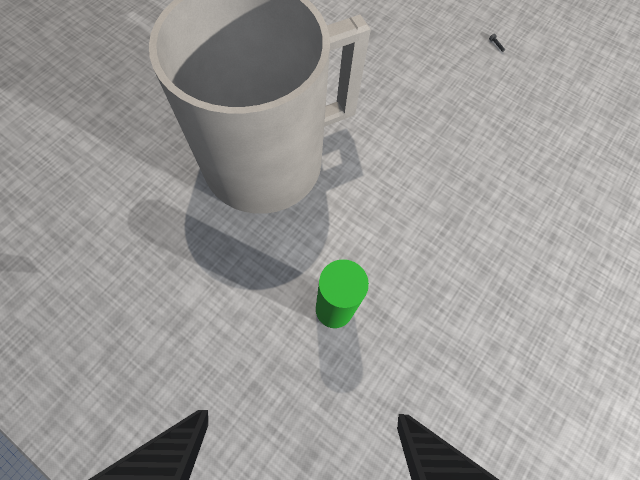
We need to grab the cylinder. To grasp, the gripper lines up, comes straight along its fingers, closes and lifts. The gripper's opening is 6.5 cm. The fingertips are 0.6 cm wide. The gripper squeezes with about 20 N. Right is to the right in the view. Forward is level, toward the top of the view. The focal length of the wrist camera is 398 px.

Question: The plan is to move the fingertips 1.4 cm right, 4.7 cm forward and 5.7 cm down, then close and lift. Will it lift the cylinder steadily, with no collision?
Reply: No

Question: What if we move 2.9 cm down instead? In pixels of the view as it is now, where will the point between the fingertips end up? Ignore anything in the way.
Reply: [303, 414]

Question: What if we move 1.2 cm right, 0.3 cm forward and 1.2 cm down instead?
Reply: [335, 409]
